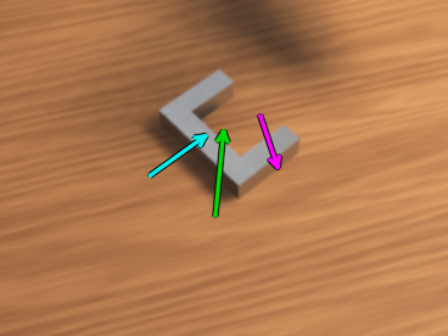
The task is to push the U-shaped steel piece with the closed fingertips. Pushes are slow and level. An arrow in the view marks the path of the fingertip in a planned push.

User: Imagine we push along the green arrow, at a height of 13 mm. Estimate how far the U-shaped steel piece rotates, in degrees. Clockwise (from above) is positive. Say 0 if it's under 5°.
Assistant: -17
